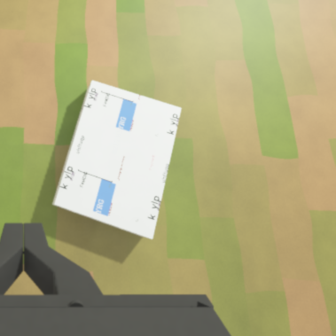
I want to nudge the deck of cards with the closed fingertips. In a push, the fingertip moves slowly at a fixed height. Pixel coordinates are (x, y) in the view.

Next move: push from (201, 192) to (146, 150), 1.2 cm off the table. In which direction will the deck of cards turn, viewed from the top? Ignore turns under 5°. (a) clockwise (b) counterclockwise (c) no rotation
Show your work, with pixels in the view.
In the view, it goes mostly left.
The center of mass is at (116, 156).
The push's line passes above the center of mass.
Pushing left, above the center of mass, turns it counterclockwise.
Answer: b
